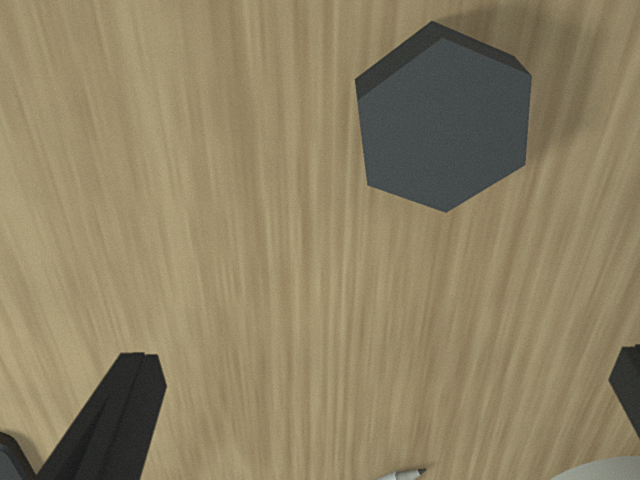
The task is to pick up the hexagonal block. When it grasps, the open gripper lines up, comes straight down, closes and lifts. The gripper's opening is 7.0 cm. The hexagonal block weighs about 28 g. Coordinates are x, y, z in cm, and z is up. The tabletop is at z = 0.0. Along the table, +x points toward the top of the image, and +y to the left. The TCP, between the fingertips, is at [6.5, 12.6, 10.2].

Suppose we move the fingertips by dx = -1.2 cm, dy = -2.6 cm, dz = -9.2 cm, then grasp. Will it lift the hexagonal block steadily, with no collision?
Yes.

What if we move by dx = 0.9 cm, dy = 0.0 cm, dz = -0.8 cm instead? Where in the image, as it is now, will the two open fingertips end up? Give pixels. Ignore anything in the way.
[165, 291] and [610, 283]

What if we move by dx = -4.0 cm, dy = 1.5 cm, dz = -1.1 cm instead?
[134, 456] and [460, 452]
